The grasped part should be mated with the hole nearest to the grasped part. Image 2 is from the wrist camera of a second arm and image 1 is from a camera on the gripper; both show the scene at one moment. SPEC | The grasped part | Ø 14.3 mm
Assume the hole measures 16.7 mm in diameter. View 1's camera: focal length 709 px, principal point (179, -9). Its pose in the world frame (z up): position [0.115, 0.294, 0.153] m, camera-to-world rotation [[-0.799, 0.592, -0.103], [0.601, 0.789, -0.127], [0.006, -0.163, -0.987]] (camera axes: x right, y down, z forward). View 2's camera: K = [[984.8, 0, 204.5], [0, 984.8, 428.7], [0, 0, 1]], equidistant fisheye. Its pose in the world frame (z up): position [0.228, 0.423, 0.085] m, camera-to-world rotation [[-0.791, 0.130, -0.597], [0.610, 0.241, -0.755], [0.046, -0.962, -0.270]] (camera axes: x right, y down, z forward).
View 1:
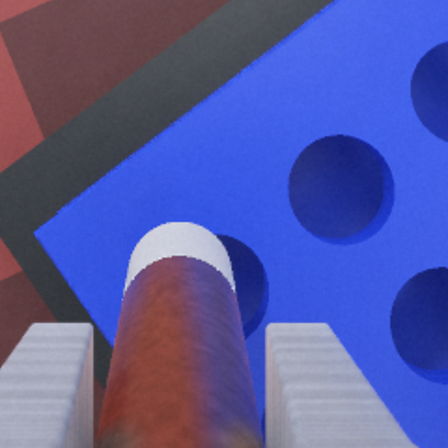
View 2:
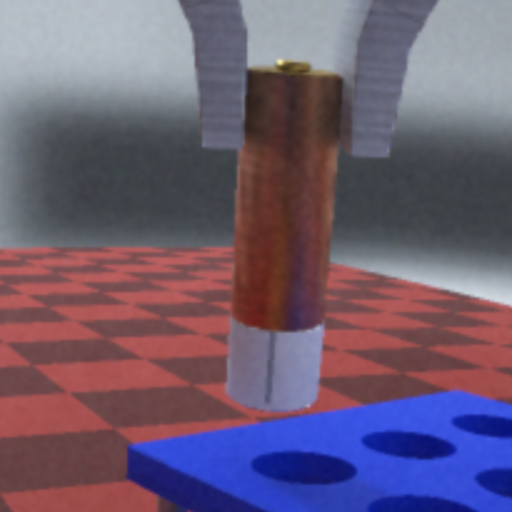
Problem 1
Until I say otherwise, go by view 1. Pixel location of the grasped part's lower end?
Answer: (179, 272)
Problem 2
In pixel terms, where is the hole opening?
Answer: (214, 291)
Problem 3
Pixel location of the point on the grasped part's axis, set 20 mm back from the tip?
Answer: (179, 343)
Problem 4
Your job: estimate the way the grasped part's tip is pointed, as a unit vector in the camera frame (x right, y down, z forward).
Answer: [0.00, 0.00, 1.00]
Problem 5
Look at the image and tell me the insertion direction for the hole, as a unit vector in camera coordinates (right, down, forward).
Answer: [-0.01, 0.16, 0.99]
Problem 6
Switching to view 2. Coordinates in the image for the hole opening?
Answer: (304, 467)
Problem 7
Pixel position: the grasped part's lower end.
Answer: (271, 394)
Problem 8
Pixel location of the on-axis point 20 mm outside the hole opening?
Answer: (313, 339)
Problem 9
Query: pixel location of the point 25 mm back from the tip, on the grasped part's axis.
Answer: (282, 239)
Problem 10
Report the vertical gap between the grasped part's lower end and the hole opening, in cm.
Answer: 1.01
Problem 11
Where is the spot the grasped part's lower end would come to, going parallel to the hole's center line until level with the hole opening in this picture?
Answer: (267, 456)
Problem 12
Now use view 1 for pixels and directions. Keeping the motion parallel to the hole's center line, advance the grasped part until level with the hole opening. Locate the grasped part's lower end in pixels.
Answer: (179, 257)
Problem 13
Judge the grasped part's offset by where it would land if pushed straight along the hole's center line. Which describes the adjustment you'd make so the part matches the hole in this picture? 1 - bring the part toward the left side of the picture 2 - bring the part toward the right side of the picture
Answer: 2
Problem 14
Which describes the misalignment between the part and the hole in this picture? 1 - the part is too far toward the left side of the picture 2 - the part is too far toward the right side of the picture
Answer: 1
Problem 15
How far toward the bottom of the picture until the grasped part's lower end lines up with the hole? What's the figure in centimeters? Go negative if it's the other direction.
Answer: 0.49
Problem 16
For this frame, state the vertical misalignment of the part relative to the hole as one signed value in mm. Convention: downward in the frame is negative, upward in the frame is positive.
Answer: +4.9 mm
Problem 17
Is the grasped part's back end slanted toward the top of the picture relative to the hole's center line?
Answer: no
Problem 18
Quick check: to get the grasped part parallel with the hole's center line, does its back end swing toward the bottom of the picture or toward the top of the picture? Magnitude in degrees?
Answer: 9° up
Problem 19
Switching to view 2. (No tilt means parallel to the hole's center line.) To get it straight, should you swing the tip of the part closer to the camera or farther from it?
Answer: closer
